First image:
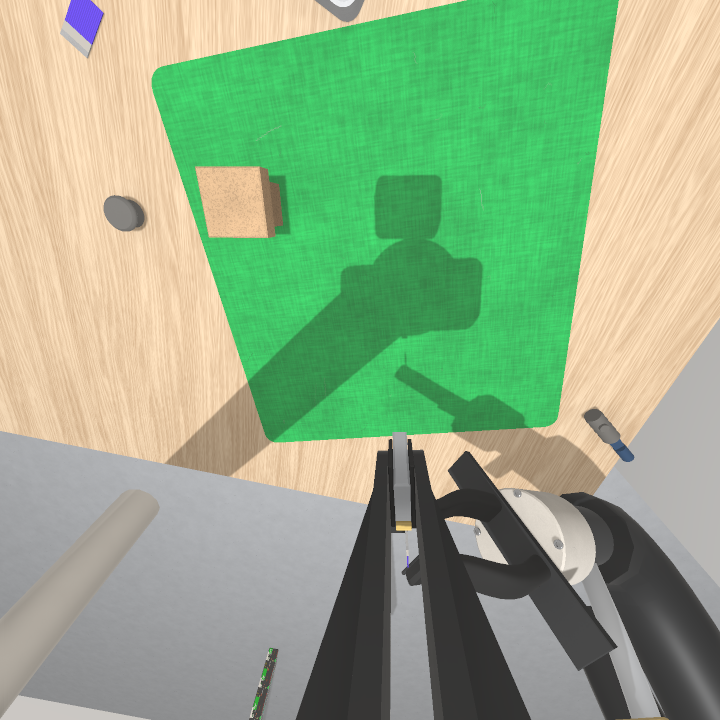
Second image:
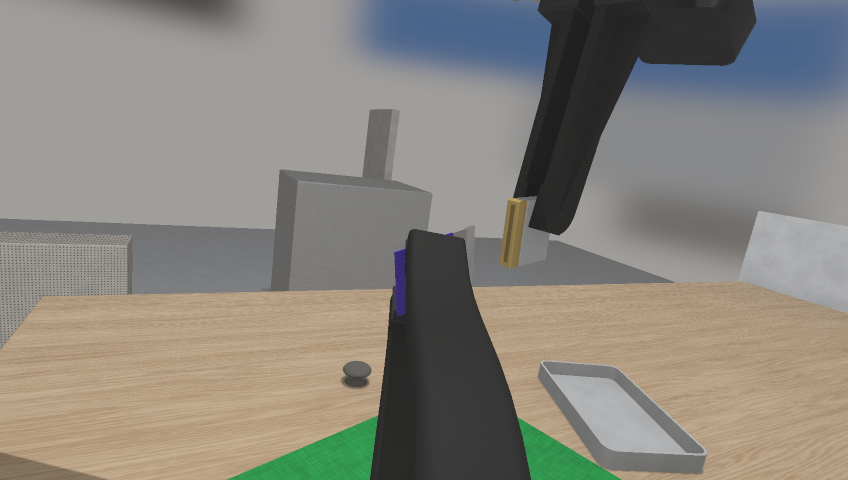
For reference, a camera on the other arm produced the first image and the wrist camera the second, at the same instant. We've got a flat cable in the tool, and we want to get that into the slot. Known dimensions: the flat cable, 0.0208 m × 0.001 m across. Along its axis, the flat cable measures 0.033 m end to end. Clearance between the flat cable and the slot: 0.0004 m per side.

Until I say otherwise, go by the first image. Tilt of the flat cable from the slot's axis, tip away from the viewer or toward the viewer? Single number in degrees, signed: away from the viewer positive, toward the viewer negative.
-8

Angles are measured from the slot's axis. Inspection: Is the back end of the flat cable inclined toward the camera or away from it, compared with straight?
The back end is inclined 8° away from the camera.
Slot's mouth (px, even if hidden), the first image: (402, 500)
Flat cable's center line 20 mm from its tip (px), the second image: (429, 272)

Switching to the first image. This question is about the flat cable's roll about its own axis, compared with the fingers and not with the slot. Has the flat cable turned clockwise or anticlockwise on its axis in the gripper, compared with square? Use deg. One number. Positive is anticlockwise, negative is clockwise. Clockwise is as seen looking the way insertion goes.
22
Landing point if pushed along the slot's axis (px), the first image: (404, 489)
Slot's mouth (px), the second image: (508, 233)
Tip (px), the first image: (405, 520)
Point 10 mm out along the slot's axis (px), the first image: (403, 516)
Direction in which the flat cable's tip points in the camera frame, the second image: [0.74, -0.25, 0.62]
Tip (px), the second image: (473, 254)
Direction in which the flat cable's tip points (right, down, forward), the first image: [-0.09, -0.79, -0.61]
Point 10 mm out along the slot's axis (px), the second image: (490, 237)

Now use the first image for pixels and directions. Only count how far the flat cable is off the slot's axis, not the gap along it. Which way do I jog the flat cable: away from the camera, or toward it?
toward

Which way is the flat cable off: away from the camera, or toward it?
away
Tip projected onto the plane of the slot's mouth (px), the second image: (509, 247)
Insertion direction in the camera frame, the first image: [-0.08, -0.87, -0.49]
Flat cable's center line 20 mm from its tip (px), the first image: (406, 540)

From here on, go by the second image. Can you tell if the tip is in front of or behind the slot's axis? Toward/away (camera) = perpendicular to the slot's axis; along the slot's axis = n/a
Behind

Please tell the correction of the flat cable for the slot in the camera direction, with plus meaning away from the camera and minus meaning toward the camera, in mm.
-1 mm
